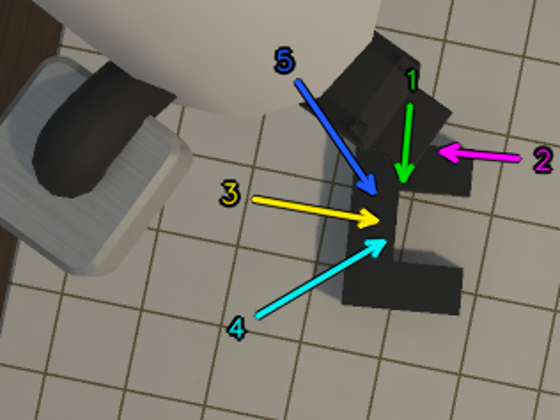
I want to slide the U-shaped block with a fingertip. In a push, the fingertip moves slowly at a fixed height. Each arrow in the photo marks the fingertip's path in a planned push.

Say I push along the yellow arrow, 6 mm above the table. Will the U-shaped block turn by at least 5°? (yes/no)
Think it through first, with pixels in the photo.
The push goes from (254, 199) to (375, 220).
In the photo, it goes mostly right.
The center of mass is at (399, 226).
The push's line passes through the center of mass.
Pushing right, through the center of mass, slides it with almost no turn.
Answer: no
